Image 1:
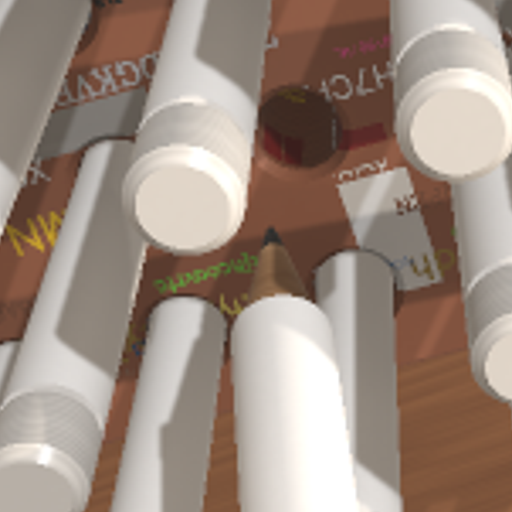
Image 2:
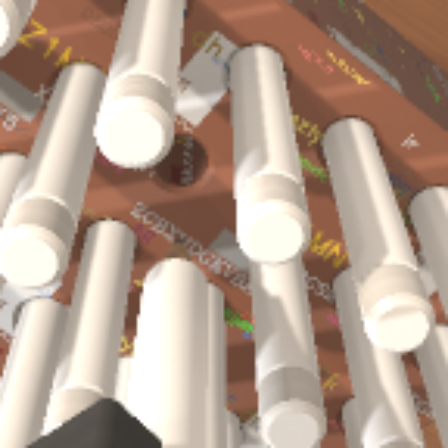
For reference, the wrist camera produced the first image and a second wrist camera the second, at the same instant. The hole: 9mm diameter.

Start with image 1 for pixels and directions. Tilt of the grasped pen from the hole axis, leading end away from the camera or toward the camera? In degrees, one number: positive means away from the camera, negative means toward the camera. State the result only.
-3

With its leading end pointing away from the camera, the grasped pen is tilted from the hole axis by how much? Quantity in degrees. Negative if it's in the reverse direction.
-3

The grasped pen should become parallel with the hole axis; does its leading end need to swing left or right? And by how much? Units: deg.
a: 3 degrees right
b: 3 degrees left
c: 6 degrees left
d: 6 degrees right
d

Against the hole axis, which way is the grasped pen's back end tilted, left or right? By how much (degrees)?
Right, 6 degrees

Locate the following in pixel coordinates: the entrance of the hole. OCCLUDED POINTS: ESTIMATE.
(298, 134)

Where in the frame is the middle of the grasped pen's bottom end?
(271, 230)

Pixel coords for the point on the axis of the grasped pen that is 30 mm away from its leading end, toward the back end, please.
(292, 443)

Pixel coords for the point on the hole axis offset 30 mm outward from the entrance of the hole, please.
(287, 281)

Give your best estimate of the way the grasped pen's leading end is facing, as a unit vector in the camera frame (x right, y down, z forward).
[-0.17, -0.60, 0.78]

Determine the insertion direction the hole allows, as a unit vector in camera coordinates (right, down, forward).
[-0.08, -0.54, 0.84]

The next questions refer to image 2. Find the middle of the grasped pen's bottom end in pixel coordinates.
(179, 240)

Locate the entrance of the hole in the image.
(180, 164)

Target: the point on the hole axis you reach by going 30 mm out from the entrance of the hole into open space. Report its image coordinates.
(174, 256)

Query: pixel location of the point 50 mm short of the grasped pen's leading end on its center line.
(165, 430)

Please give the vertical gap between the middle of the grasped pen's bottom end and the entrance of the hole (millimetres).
22.1 mm

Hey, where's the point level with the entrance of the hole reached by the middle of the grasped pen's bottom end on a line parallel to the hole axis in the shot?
(183, 174)

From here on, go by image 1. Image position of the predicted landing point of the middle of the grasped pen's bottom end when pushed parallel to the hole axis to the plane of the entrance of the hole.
(280, 127)
